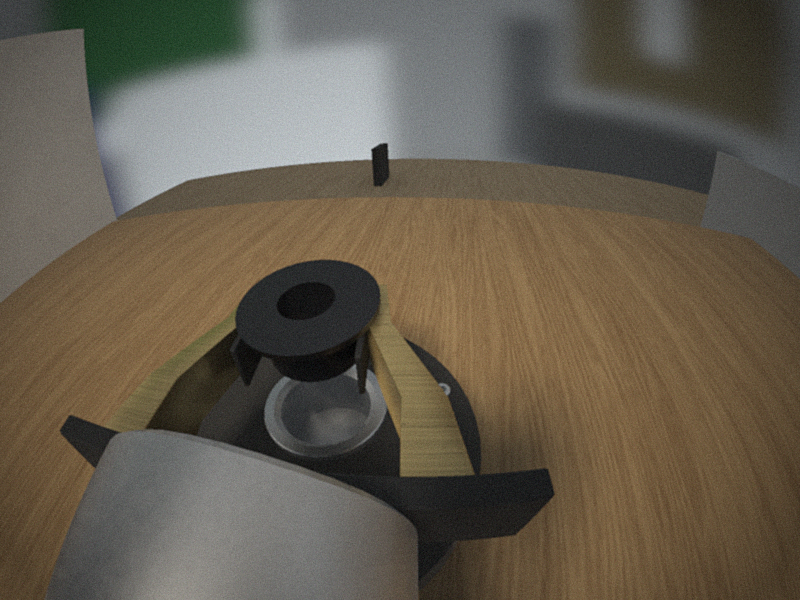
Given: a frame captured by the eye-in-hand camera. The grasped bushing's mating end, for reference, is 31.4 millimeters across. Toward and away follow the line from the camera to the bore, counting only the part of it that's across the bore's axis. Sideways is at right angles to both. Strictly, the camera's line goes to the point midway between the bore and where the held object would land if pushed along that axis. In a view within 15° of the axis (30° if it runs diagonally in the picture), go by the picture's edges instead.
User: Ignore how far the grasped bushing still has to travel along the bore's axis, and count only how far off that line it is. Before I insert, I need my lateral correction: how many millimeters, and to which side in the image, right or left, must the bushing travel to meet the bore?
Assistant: 3.3 mm, left

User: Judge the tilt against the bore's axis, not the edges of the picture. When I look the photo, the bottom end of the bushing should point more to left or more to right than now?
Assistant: left

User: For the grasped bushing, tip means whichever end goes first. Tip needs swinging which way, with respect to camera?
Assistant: Toward the camera.

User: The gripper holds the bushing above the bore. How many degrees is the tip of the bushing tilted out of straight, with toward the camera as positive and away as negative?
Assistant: -5°

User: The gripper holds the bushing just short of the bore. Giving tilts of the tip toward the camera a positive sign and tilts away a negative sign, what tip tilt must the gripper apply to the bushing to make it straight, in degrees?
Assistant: +5°

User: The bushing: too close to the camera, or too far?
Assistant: Too far
